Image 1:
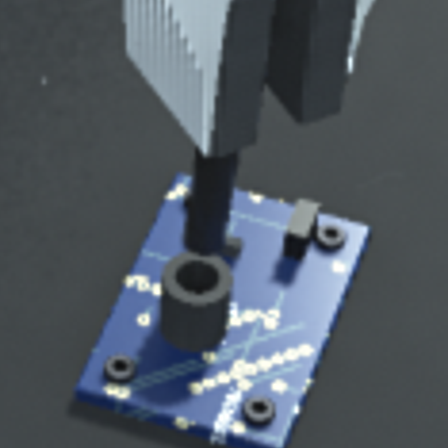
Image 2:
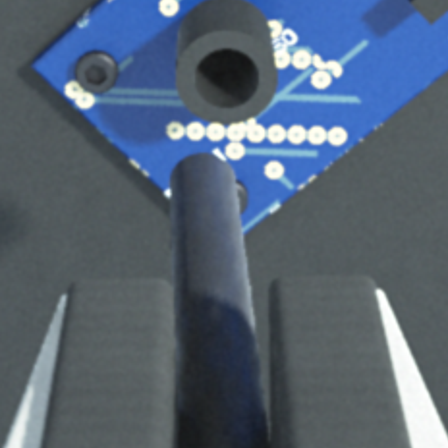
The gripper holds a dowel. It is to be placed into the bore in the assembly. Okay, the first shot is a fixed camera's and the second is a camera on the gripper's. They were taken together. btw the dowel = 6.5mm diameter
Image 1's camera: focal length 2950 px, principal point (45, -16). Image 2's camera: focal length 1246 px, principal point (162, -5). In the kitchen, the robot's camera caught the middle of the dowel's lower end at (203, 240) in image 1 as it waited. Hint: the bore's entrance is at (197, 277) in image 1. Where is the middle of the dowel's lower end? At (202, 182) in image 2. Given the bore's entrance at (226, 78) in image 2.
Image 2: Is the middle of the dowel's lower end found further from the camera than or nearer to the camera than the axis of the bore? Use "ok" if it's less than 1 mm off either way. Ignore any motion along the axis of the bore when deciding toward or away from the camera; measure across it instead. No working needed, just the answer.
Further

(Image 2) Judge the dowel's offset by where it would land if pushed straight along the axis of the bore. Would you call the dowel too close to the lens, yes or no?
No

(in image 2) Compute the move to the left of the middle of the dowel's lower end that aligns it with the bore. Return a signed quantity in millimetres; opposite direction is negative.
-3

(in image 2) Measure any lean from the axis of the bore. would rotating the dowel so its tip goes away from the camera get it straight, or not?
yes

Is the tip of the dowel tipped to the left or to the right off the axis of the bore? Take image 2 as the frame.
Left

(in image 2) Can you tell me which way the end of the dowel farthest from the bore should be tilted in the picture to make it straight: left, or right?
Left
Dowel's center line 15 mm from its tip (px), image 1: (214, 171)
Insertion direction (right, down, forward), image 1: [-0.03, 0.74, 0.67]
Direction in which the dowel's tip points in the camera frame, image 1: [-0.08, 0.73, 0.68]
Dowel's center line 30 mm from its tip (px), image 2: (218, 379)
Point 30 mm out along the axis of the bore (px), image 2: (233, 217)
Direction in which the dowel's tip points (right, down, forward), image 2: [-0.01, -0.36, 0.93]
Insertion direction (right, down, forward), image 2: [0.03, -0.33, 0.94]
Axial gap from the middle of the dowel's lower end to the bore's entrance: 14 mm
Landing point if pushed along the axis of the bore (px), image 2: (202, 119)
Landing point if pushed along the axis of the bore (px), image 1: (197, 304)
